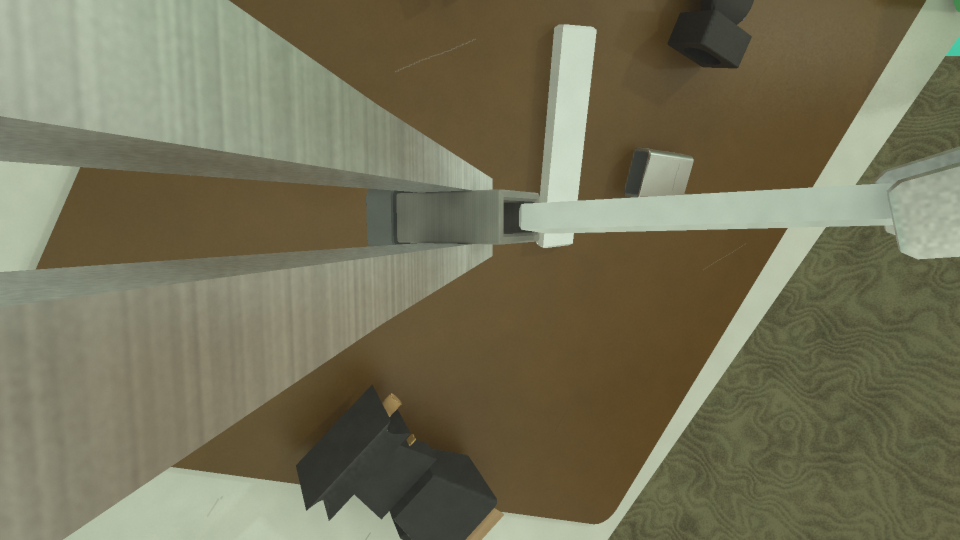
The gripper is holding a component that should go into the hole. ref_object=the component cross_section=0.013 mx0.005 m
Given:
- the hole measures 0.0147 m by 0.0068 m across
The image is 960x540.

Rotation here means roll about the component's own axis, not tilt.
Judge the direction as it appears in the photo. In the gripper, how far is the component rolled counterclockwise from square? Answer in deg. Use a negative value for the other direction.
-14
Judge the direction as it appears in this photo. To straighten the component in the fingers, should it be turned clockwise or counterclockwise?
Counterclockwise
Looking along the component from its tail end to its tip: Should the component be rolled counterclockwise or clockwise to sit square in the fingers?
Counterclockwise
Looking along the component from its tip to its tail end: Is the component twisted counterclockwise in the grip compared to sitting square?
Yes
